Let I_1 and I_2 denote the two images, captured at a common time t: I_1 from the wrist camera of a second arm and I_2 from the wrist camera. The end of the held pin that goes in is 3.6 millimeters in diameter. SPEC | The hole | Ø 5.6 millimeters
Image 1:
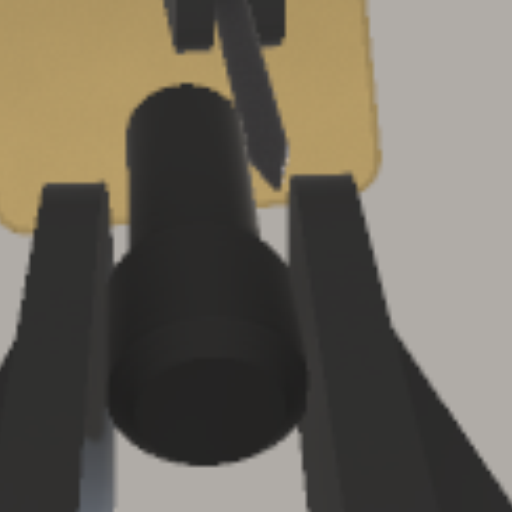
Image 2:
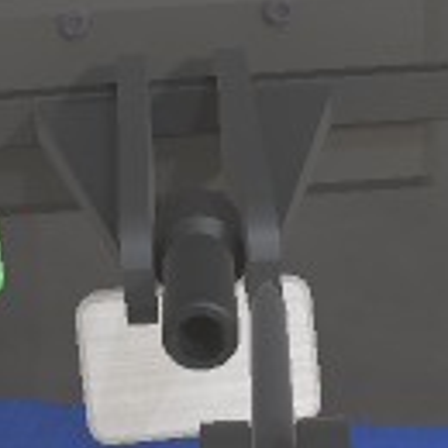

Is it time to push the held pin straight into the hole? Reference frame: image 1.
No. Tilt the held pin's tail end 2° to the right, pivoting on its tip. Shift the held pin 6.3 mm to the left and 9.2 mm toward the viewer. Then push it straight in.
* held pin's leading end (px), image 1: (277, 188)
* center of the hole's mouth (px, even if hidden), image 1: (184, 131)
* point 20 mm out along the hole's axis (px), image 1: (174, 8)
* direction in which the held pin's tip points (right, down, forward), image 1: [0.12, 0.40, -0.91]
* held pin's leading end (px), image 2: (267, 282)
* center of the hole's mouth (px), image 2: (200, 338)
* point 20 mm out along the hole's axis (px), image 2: (203, 442)
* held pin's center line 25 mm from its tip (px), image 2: (272, 419)
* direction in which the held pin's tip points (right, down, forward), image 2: [-0.04, -0.40, 0.92]
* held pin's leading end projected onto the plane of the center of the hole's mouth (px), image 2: (264, 262)
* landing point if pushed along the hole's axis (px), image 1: (283, 221)
